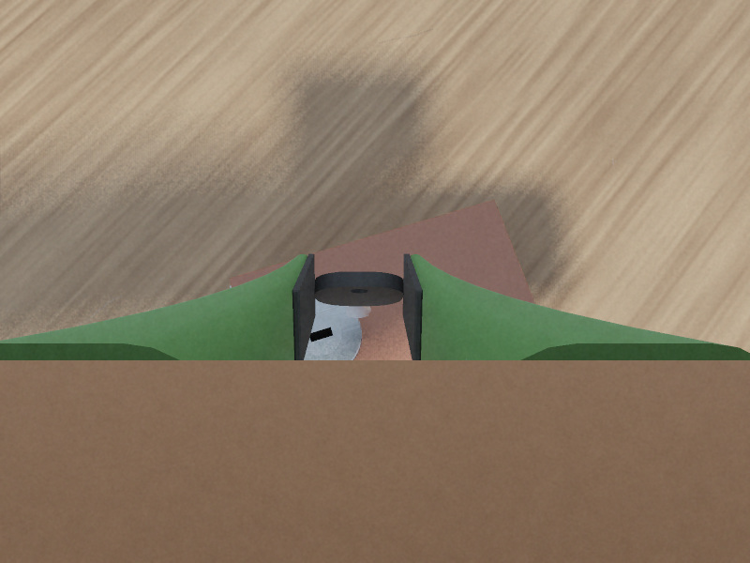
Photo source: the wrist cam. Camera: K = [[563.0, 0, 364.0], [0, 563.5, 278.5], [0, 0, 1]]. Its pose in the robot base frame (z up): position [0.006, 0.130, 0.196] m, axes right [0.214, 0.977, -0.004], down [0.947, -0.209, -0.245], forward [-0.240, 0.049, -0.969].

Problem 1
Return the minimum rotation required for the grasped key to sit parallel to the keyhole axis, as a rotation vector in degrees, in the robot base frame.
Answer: [1, 0, 0]
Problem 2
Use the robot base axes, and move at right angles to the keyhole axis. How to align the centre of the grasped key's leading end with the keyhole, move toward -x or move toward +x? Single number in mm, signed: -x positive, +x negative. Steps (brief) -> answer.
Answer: Move to the right ≈ -11.4 mm, along [0.21, 0.98, 0.00]
Move toward the bottom of the picture ≈ 3.9 mm, along [0.98, -0.21, 0.00]
x: -11.4 × 0.21 + 3.9 × 0.98 = 1.4 mm
=> -1.4
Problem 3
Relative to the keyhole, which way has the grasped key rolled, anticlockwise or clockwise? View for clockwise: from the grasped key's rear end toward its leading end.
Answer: Clockwise
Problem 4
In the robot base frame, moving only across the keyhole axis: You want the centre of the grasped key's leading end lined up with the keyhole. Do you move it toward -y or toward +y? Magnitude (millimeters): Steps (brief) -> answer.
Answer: Move to the right ≈ -11.4 mm, along [0.21, 0.98, 0.00]
Move toward the bottom of the picture ≈ 3.9 mm, along [0.98, -0.21, 0.00]
y: -11.4 × 0.98 + 3.9 × -0.21 = -12.0 mm
=> 12.0 mm -y
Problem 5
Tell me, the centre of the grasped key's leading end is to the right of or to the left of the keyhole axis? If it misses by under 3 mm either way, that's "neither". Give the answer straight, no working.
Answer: Right
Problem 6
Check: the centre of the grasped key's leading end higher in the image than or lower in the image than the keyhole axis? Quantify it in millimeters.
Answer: 3.9 mm higher
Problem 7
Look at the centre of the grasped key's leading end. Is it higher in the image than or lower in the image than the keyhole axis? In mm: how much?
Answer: 3.9 mm higher
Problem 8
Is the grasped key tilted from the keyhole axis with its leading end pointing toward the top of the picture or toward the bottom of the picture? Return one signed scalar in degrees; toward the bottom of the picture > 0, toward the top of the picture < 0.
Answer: 0
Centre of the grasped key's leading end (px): (358, 313)
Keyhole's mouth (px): (320, 334)
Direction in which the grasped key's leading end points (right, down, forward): [-0.02, 0.25, 0.97]
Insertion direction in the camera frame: [0.00, 0.25, 0.97]
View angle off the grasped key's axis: 11°
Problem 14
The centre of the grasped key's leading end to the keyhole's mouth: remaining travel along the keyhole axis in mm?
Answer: Hard to tell from nearly end-on: probably 0 to 17 mm. A side view would settle it.
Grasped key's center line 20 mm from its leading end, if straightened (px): (356, 298)
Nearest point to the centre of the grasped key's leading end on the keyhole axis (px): (317, 327)
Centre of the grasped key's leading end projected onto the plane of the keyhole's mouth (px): (358, 321)
